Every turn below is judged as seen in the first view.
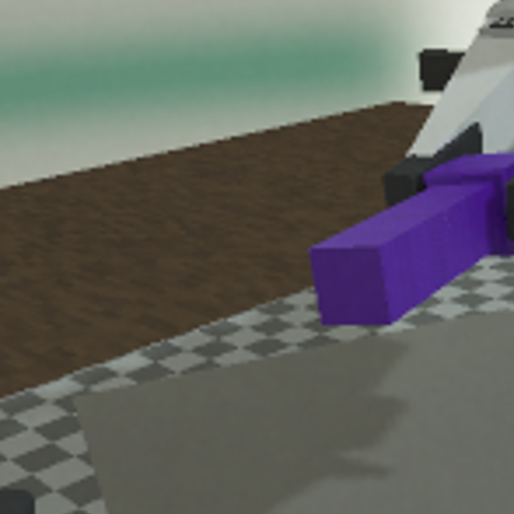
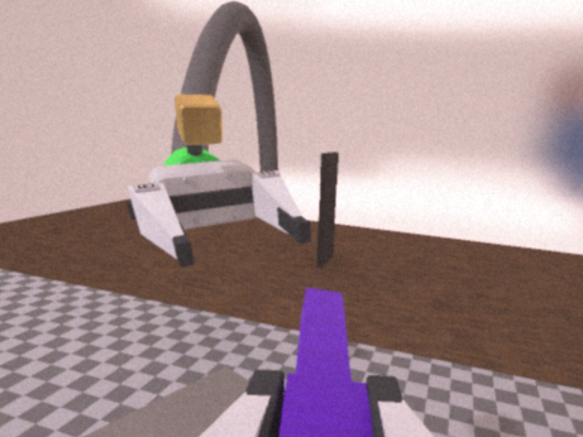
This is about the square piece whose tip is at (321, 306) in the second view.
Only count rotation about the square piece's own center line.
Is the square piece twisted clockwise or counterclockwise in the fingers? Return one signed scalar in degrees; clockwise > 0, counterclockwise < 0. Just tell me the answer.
-7
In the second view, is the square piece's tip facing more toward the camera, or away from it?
away
